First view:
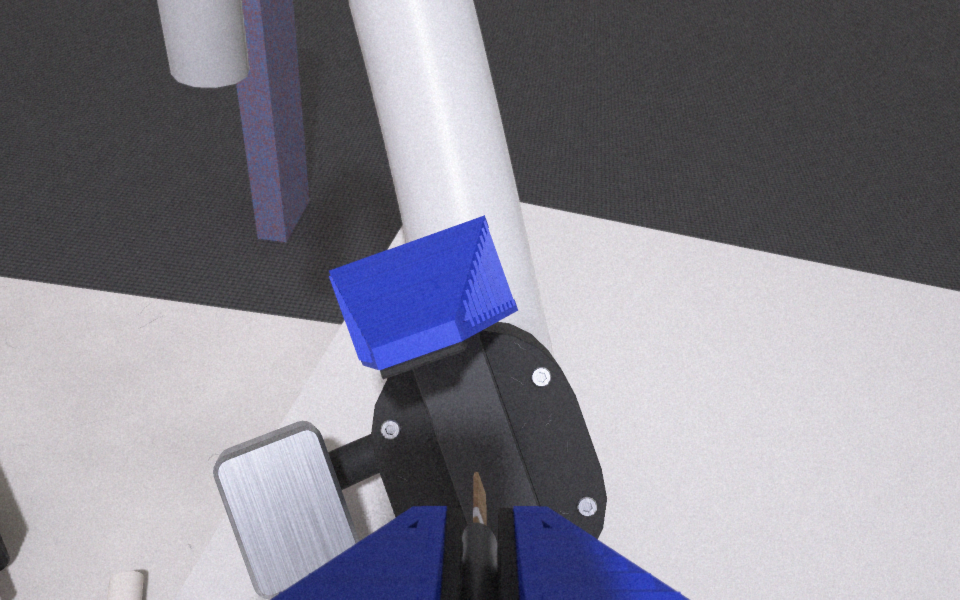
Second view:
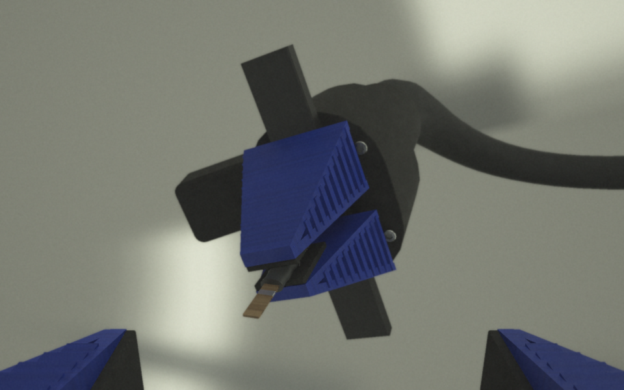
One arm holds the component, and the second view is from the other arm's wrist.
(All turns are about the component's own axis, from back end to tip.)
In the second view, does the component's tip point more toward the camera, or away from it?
toward
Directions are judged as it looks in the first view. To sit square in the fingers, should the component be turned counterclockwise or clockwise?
clockwise
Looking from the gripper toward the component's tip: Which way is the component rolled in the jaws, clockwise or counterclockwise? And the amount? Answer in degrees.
counterclockwise, 17 deg
